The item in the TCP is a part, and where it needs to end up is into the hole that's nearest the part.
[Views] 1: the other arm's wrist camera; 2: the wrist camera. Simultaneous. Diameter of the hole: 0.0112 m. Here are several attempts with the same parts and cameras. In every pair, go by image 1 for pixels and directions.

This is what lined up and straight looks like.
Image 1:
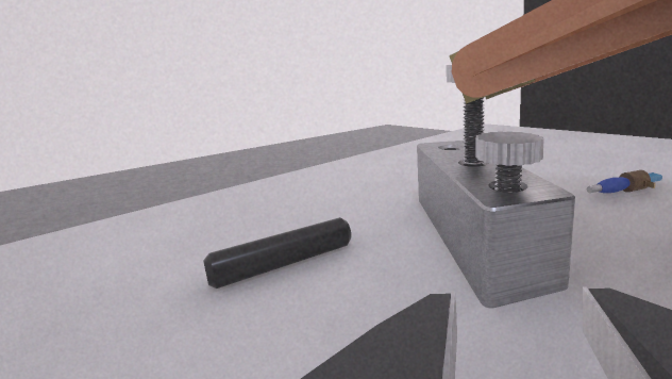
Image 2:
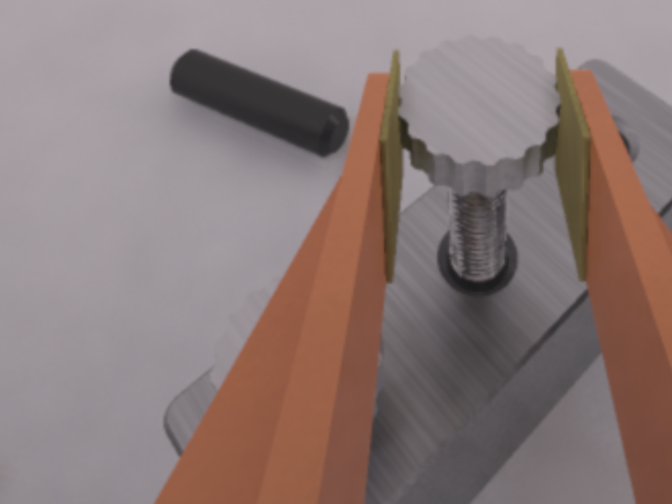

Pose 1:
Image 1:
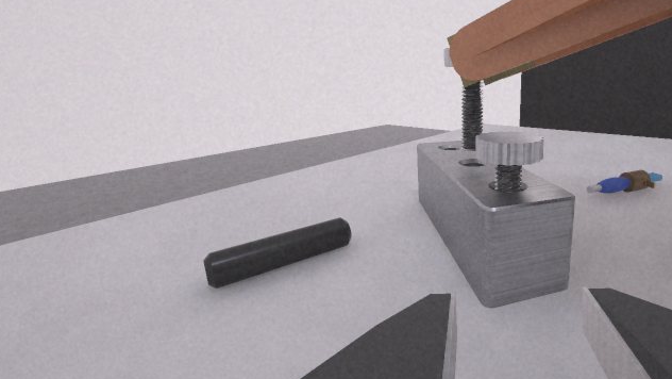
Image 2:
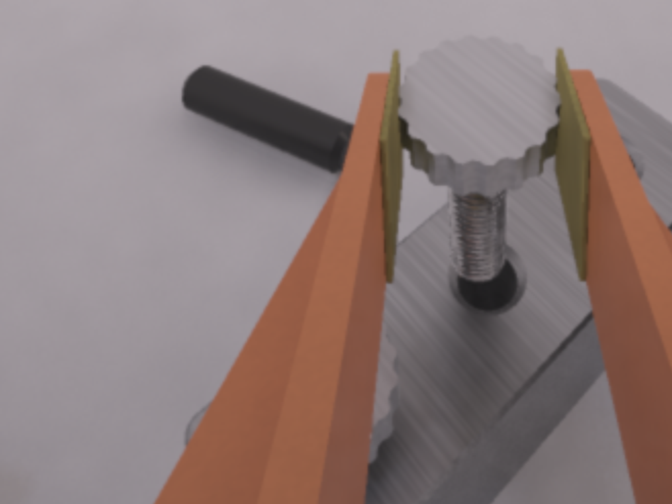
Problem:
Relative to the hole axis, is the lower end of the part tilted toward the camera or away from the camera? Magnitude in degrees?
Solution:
0°
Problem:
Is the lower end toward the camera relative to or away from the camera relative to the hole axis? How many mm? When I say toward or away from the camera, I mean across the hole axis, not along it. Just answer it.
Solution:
2 mm toward
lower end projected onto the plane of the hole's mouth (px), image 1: x=472, y=163
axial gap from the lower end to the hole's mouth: 7 mm

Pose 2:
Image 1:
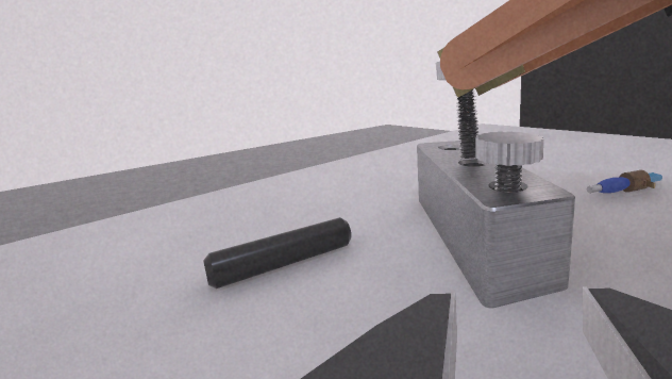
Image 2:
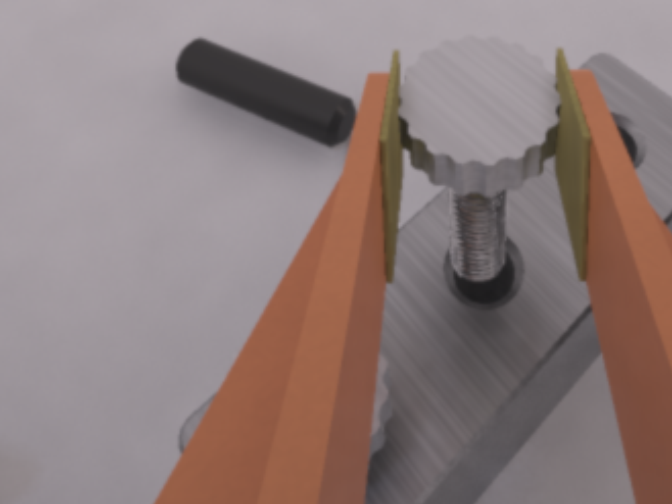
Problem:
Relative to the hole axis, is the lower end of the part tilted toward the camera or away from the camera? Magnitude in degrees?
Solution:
3° toward
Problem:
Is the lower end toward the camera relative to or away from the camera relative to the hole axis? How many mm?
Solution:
1 mm toward
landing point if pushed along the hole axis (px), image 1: x=470, y=162
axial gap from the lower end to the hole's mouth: 2 mm

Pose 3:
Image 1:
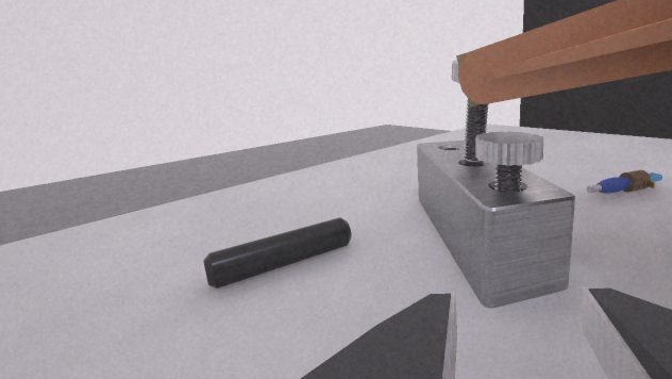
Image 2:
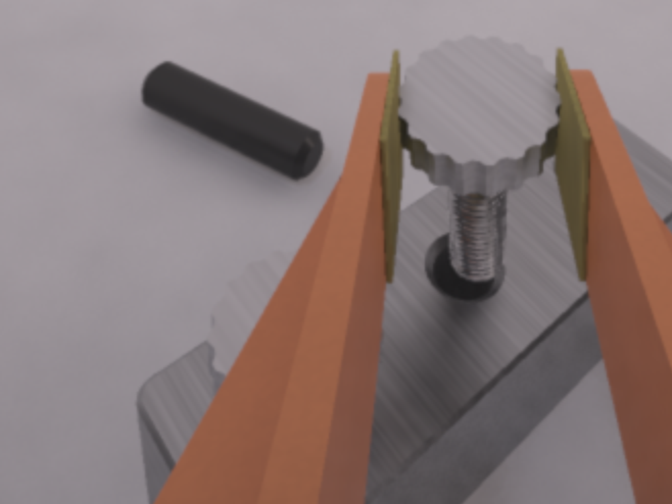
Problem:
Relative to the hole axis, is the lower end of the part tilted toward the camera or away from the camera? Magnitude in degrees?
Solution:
10° away
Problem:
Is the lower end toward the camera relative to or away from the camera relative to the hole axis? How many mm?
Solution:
2 mm away
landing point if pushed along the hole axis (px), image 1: x=473, y=161
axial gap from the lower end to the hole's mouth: 1 mm

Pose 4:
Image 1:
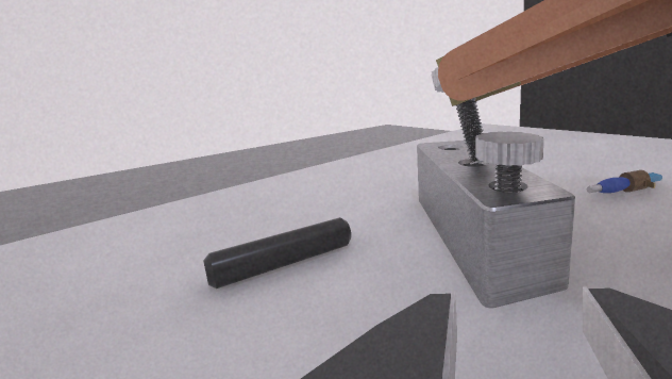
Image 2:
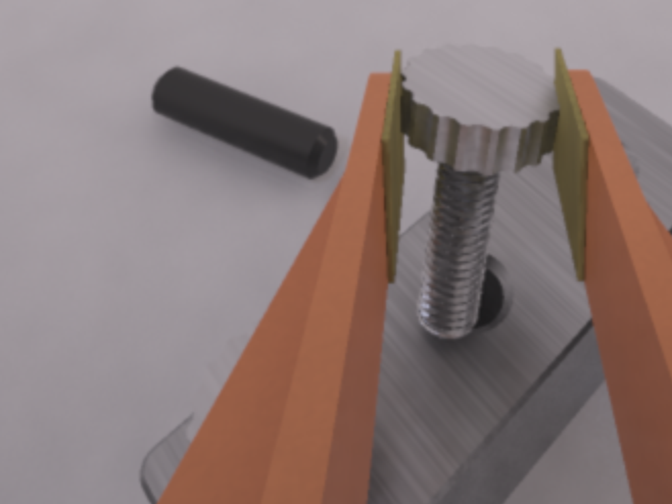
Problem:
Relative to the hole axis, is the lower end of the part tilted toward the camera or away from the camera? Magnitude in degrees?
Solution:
15° toward
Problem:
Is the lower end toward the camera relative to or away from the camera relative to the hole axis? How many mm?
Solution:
6 mm toward
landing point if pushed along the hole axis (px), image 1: x=480, y=165
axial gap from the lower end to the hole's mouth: 2 mm
